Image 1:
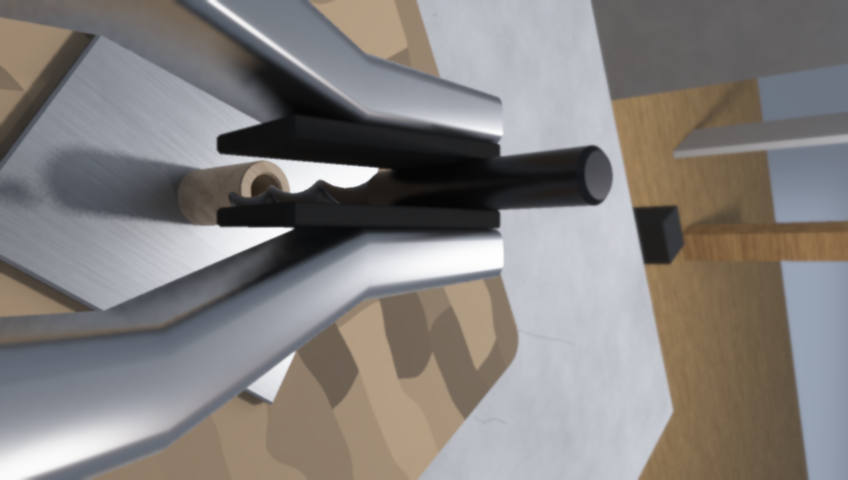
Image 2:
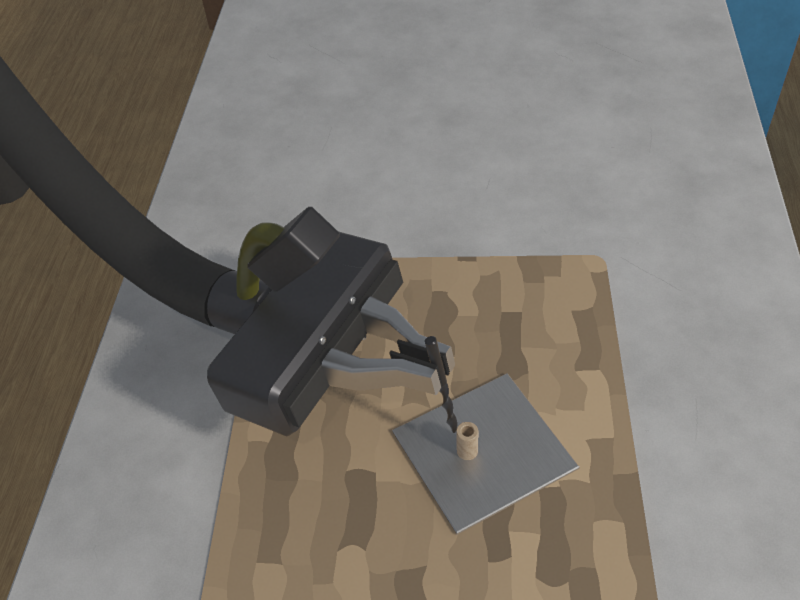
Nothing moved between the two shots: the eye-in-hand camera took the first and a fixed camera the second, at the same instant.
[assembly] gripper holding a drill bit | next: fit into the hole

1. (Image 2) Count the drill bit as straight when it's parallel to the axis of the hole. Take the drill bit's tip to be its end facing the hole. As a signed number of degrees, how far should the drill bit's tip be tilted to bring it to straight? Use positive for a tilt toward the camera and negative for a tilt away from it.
-3°
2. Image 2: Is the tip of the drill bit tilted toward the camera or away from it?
toward
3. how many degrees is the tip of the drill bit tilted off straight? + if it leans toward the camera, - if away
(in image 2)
+3°
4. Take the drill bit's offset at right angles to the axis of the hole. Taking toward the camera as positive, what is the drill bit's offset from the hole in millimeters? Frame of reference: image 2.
-0.7 mm
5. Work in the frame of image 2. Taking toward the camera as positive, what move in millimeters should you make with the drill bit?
0.7 mm
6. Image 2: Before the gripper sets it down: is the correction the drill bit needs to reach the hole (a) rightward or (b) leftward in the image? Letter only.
a
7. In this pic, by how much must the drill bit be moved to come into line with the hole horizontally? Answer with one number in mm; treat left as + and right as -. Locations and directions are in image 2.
-8.6 mm
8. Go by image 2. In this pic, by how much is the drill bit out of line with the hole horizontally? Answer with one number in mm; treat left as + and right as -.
+8.6 mm
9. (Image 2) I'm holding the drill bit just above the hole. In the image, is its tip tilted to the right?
Yes
